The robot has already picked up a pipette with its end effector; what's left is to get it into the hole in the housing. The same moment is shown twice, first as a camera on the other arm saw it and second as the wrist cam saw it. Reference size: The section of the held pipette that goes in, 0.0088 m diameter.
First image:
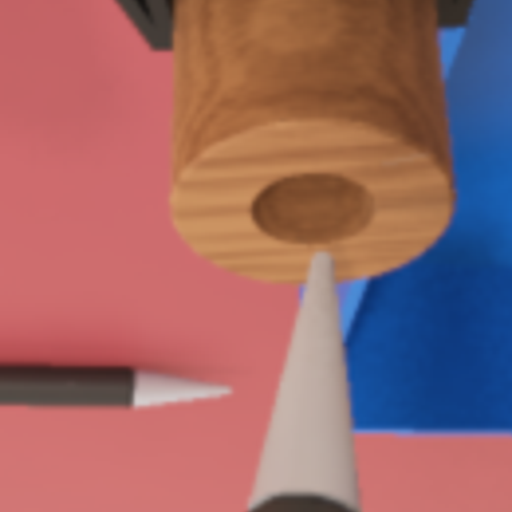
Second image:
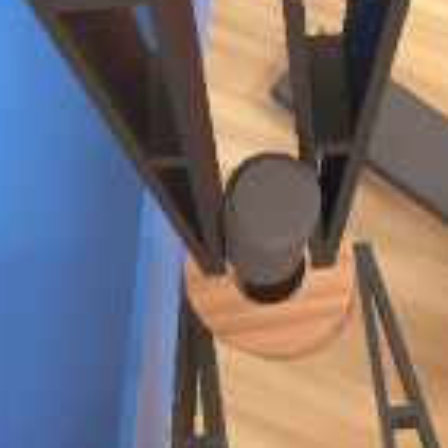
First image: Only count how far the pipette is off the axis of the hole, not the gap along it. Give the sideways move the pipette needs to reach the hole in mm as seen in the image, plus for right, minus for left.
-1 mm
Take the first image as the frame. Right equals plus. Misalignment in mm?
1 mm
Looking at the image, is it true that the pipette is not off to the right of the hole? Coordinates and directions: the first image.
No
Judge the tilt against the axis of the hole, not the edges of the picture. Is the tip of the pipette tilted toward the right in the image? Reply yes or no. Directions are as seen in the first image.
yes
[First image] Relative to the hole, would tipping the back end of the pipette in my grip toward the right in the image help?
Yes
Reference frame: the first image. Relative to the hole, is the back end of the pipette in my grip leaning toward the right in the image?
No
